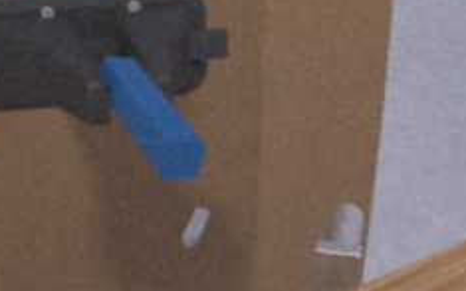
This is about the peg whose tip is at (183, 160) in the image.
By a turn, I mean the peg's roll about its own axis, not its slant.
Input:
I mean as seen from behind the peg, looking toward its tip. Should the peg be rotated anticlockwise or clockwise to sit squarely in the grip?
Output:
clockwise

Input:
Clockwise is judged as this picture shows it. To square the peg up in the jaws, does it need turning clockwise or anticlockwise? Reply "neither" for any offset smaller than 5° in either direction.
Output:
anticlockwise

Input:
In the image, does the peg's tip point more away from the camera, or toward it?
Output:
toward

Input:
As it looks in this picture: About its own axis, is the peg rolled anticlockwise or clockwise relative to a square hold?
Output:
clockwise

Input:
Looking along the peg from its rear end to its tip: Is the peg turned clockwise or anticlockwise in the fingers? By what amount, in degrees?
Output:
anticlockwise, 12°
